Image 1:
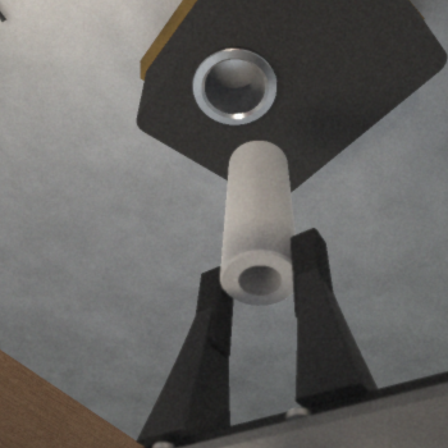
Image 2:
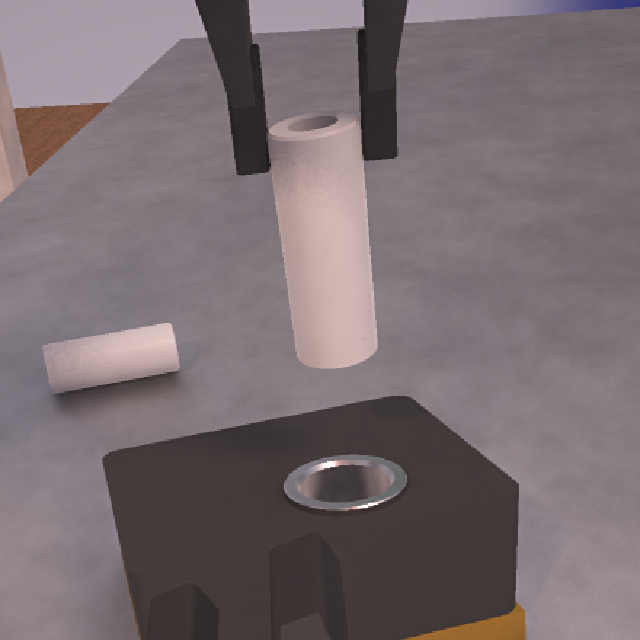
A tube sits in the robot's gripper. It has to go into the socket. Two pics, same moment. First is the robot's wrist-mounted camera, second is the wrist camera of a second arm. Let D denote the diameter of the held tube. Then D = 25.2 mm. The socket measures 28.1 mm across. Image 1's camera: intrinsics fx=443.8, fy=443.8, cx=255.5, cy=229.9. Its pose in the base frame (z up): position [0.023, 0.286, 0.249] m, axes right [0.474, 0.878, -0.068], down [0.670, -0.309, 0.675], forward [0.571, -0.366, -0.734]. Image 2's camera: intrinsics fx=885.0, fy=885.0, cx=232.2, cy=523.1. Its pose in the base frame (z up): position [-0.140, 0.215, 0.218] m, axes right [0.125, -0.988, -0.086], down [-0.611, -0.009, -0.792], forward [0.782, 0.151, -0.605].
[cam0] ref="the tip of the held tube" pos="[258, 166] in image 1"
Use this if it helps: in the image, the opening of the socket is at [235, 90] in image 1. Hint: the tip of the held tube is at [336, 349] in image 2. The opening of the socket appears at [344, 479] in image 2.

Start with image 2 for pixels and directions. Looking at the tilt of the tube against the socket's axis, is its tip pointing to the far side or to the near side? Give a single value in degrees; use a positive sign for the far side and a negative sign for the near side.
+9
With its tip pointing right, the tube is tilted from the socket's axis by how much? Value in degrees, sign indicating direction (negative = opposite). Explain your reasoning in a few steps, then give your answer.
Tip at [336, 349]
50 mm back along its center line: [319, 187]
If it were straight, that would be at [325, 180]
The difference has a component of 6.3 px left
At about 3.57 px/mm, that's 6.3 / 3.57 = 1.8 mm
Its back end leans asin(1.8 / 50) = 2° that way, so its tip points right
Answer: +2
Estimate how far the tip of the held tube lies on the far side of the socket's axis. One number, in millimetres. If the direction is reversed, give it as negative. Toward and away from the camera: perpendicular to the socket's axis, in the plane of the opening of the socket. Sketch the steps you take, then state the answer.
Image 2: tip at [336, 349], socket at [344, 479]
Image 1: tip at [258, 166], socket at [235, 90]
Let g be the gap along the axis, d the offset away from image 2's camera, and s the offset to the right in image 2
s ≈ 0.4 mm
In image 2 it looks 40.9 mm out along the axis: 0.9 g + 0.44 d = 40.9
In image 1 it looks 8.4 mm across the axis (right is positive): 0.52 d - 0.85 s = 8.4
Solving: g = 37.2 mm, d = 16.8 mm
Answer: +16.8
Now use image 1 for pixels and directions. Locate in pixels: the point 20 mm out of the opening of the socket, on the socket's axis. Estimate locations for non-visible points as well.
[236, 115]
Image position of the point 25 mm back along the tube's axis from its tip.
[258, 201]
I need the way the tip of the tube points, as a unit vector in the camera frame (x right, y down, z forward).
[0.00, -0.65, 0.76]
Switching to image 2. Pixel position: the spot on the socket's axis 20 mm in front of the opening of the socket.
[340, 421]
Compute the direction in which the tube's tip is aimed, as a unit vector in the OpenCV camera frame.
[0.17, 0.79, 0.59]
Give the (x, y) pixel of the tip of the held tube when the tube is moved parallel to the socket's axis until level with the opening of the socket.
[344, 458]
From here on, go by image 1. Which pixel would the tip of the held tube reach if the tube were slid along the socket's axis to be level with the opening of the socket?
[253, 116]
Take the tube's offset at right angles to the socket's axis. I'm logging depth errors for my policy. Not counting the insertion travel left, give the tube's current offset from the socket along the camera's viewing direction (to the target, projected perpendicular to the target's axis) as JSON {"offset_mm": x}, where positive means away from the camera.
{"offset_mm": 14.7}
